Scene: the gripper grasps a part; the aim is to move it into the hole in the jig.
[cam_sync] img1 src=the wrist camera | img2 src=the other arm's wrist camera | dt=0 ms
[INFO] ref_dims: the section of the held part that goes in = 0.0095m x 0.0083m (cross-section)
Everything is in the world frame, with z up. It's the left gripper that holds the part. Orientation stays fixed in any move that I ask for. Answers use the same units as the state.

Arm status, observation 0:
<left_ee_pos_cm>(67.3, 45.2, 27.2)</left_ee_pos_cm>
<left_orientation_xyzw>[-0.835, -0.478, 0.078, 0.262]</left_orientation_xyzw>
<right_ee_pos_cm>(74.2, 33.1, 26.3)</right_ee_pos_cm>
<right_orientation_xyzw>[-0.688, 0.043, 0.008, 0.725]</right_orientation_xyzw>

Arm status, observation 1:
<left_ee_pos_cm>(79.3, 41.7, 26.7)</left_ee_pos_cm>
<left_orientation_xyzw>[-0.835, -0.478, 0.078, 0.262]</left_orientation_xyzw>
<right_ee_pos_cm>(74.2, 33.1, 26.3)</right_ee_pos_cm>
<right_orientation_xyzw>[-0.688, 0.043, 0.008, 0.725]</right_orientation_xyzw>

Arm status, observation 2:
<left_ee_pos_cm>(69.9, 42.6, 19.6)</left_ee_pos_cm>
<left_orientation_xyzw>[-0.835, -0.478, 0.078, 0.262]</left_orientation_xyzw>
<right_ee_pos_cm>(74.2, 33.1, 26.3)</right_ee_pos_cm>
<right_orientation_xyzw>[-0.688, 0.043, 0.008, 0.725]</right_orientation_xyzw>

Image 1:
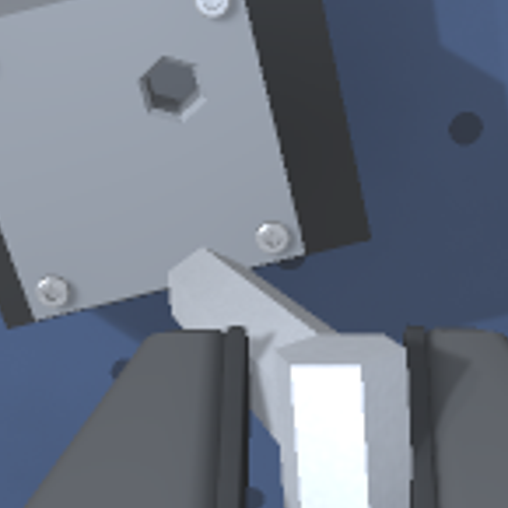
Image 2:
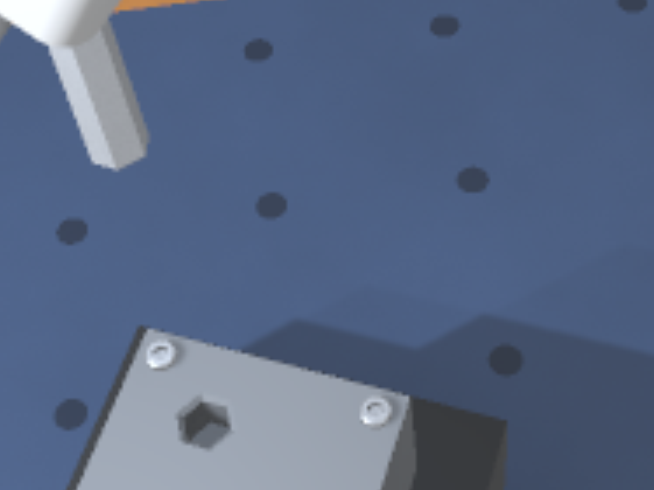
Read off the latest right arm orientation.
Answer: [-0.688, 0.043, 0.008, 0.725]
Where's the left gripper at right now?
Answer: (69.9, 42.6, 19.6)
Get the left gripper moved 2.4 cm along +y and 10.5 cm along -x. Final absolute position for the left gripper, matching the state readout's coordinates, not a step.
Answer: (59.4, 45.0, 19.6)
